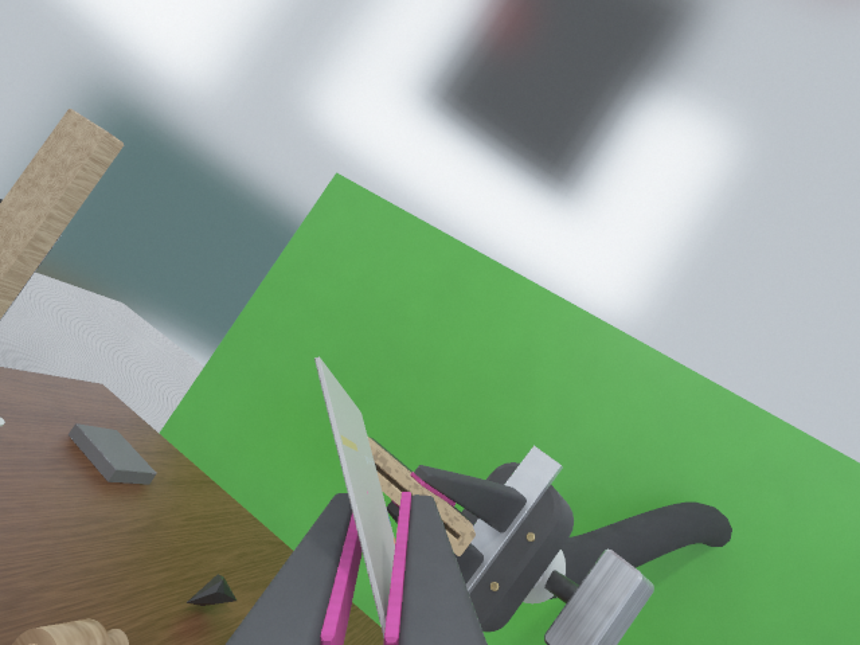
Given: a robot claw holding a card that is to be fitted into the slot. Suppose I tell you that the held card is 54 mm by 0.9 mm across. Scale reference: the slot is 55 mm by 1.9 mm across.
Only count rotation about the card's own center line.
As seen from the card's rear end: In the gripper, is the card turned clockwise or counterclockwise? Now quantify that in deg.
Counterclockwise, 18 degrees
